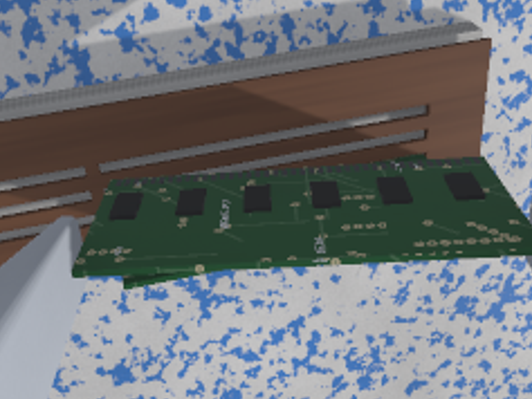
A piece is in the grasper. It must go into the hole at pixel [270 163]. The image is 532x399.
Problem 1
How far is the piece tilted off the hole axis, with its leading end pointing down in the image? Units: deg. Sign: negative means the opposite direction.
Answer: -1

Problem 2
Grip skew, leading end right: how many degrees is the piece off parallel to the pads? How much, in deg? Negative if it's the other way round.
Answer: 0

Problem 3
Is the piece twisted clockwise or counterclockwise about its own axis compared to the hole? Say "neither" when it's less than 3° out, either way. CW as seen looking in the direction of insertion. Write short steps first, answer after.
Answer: Across its leading end, its midline runs from (119, 181) to (473, 159)
Matched to the hole, that would run from (120, 184) to (473, 156)
So it's rolled about 1° clockwise
So: neither

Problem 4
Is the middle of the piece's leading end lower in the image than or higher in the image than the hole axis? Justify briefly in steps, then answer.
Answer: Leading end at (292, 171), hole at (270, 163)
Gap along the axis ≈ 19.2 mm
Pushed straight in, it lands at (270, 141)
Its miss has a component of 21.9 px up in the image
Scale that way ≈ 3.7 px/mm
Offset = 21.9 / 3.7 = 5.9 mm
So: Higher

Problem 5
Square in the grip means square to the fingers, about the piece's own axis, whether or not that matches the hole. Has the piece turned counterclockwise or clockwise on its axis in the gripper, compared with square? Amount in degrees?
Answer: 0°

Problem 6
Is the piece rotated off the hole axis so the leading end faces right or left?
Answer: Right
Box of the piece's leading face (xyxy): [119, 156, 473, 184]
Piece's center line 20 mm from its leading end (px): (296, 211)
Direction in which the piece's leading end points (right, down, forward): [0.06, -0.53, 0.84]
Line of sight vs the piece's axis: 24°
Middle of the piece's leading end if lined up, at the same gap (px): (292, 194)
